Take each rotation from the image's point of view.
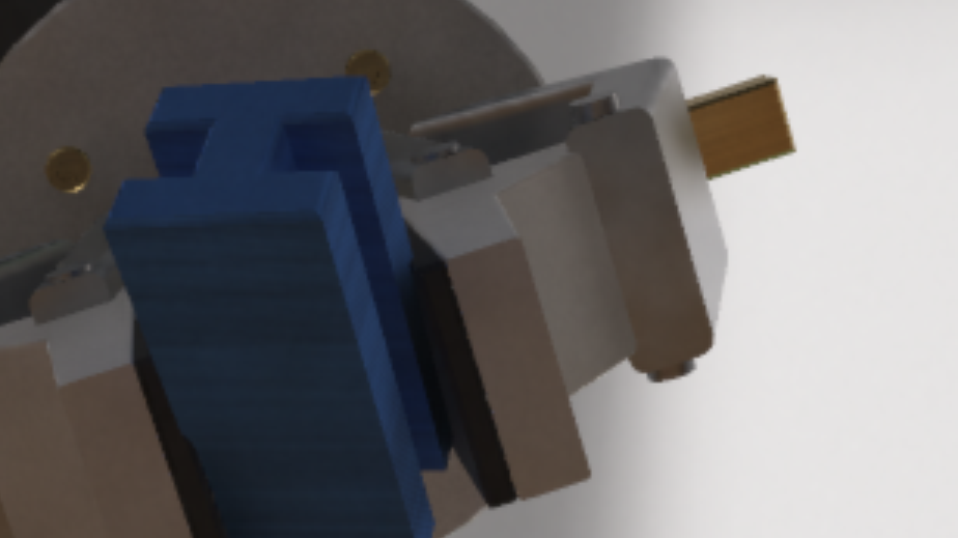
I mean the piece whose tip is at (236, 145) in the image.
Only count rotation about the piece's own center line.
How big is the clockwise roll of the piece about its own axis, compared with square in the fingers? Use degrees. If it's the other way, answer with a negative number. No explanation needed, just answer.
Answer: 25
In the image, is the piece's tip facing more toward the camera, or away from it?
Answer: Toward
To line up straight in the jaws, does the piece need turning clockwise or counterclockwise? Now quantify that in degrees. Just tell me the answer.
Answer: 25° counterclockwise
